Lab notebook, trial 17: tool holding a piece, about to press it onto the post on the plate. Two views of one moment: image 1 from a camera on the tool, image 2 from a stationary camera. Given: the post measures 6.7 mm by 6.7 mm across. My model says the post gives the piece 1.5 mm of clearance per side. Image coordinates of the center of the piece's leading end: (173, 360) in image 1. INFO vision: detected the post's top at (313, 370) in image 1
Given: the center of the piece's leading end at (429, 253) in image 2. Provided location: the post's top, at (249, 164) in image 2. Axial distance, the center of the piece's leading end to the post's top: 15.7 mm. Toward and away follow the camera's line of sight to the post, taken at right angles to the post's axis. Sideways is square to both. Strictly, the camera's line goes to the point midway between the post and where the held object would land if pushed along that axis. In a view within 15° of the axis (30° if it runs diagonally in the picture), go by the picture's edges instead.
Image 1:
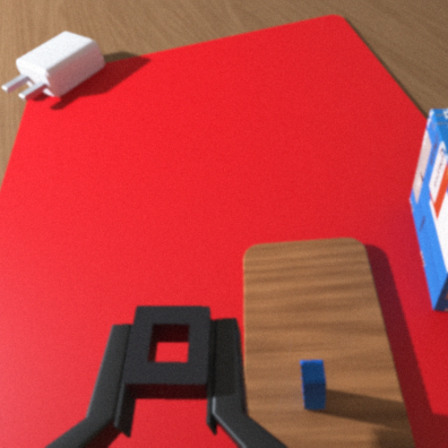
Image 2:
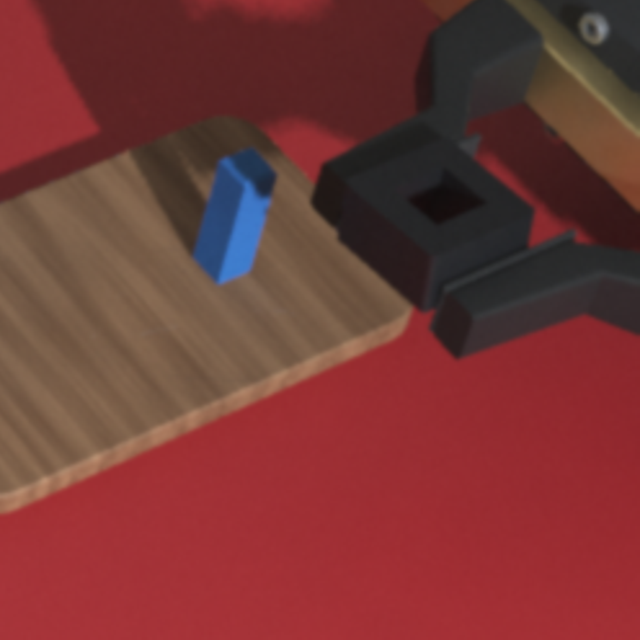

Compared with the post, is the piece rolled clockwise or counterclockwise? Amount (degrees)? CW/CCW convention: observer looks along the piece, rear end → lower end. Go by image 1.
0°

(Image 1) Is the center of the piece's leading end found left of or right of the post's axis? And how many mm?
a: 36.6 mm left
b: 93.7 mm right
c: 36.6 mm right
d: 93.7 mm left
a

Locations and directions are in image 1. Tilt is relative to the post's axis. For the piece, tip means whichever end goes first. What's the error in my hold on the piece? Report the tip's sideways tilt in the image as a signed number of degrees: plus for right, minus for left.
-8°

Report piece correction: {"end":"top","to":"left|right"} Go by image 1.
{"end":"top","to":"left"}
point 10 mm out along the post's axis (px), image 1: (312, 357)
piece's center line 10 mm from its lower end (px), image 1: (169, 344)
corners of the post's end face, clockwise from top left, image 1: (302, 361), (321, 361), (323, 379), (304, 380)
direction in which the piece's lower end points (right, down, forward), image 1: [0.00, 0.70, 0.71]
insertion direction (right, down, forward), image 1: [0.14, 0.69, 0.71]
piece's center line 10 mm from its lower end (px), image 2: (438, 203)
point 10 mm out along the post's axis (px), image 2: (261, 121)
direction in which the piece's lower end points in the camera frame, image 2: [0.02, 0.79, 0.61]
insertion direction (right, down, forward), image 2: [-0.05, 0.71, 0.70]
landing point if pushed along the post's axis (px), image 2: (406, 321)
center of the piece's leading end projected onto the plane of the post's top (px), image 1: (185, 380)

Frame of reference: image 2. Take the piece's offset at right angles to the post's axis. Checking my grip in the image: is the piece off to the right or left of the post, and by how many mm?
Right, 30.2 mm

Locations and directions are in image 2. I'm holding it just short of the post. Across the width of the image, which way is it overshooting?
To the right.

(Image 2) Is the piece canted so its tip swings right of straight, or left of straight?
Right

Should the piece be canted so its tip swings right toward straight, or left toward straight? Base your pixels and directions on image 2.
Left

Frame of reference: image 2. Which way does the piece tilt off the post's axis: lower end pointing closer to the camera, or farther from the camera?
closer
